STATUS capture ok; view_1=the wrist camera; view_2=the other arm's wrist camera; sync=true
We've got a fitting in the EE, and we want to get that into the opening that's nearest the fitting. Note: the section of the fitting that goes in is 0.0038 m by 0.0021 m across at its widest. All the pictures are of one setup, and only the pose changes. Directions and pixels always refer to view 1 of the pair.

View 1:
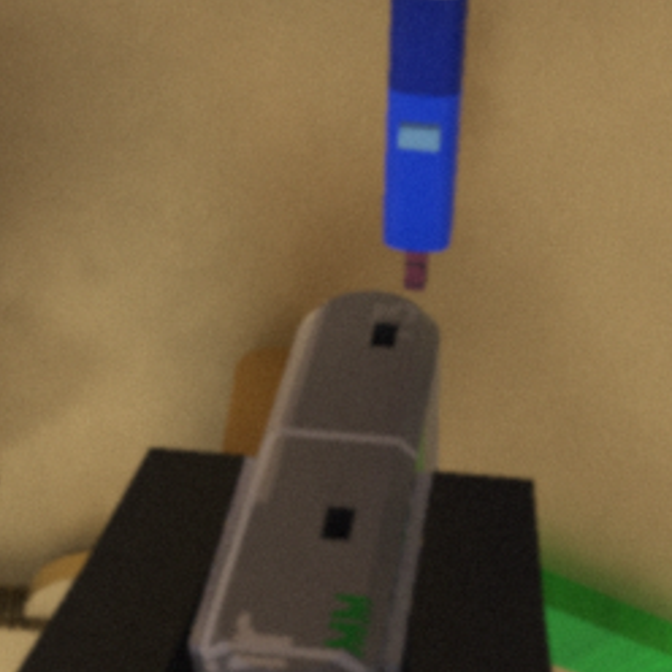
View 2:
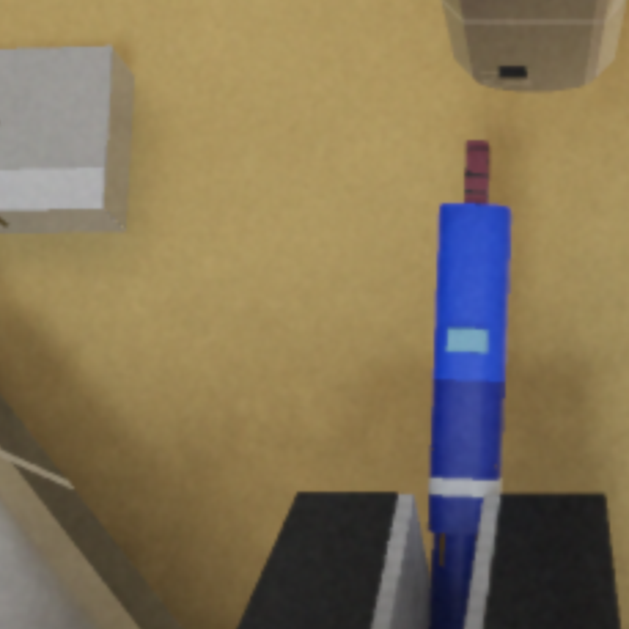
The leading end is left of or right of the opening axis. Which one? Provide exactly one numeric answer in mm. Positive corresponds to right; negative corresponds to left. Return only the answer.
3
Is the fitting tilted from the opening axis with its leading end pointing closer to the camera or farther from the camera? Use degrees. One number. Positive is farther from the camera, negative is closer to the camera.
-1
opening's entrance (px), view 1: (384, 335)
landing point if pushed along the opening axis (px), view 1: (416, 332)

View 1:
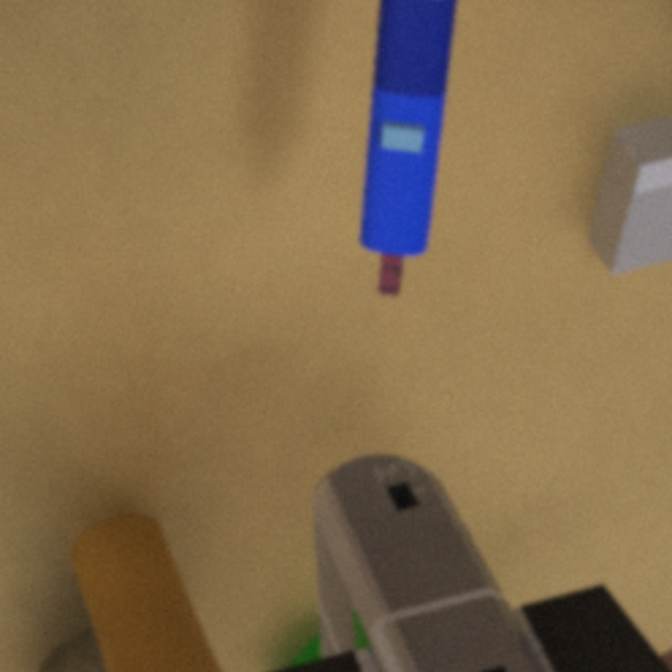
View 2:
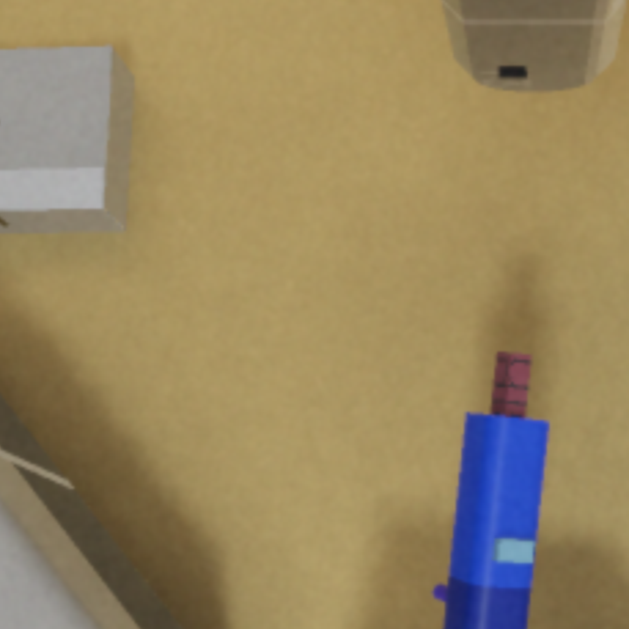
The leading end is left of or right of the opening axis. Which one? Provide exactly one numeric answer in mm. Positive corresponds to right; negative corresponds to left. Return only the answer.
-1
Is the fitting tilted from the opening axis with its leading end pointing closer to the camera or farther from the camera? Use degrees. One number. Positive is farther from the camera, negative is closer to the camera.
-2
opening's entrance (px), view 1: (402, 496)
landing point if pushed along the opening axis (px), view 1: (393, 479)

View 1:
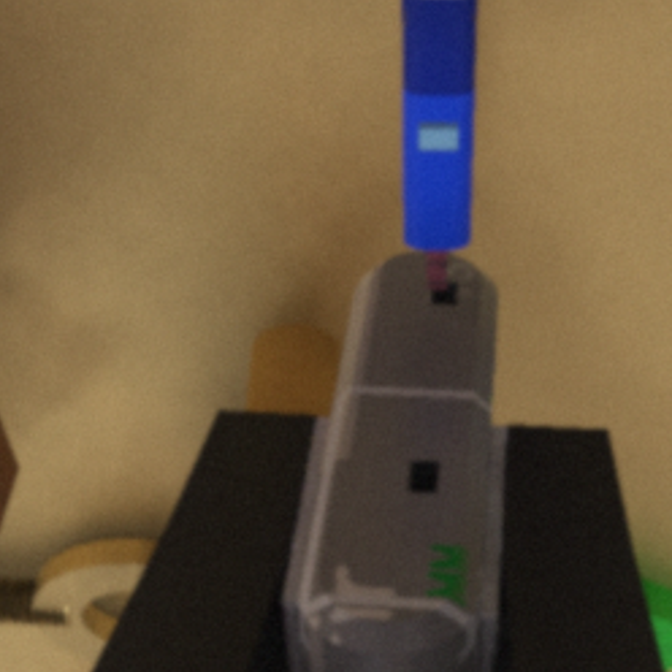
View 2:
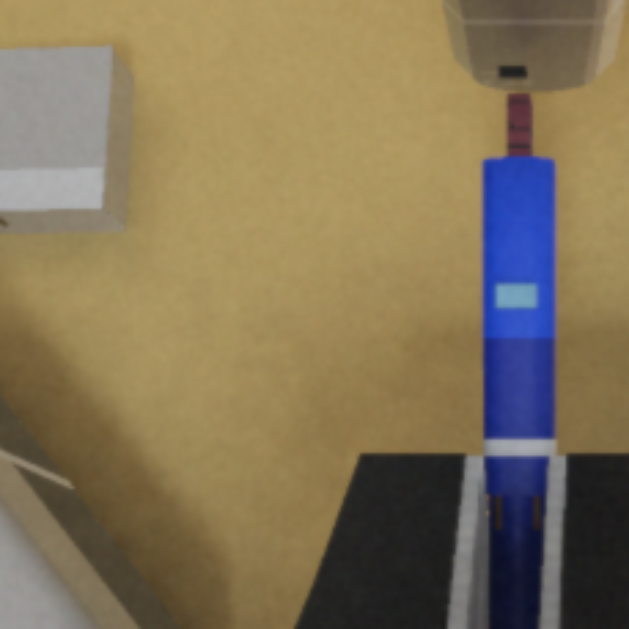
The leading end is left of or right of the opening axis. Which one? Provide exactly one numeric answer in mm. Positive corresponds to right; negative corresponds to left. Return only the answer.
-1
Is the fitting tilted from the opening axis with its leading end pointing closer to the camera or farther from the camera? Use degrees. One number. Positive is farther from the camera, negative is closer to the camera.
0
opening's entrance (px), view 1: (444, 293)
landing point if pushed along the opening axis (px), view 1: (436, 300)

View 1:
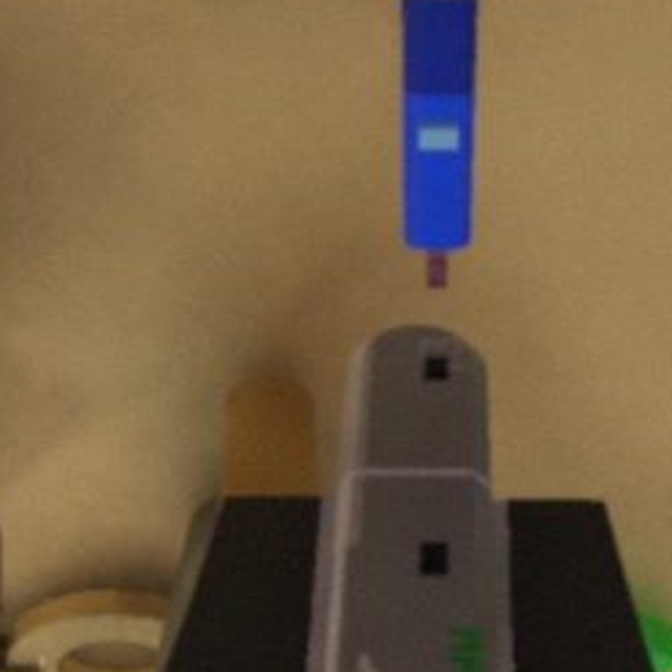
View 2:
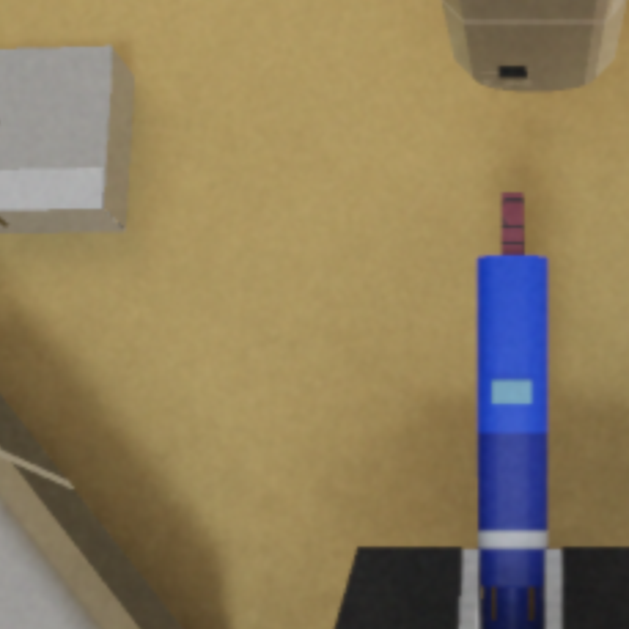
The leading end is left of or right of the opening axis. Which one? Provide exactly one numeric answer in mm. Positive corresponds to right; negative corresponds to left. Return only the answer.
0
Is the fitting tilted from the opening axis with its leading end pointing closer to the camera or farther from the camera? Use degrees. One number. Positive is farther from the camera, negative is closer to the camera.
0
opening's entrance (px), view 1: (435, 368)
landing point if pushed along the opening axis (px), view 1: (435, 367)
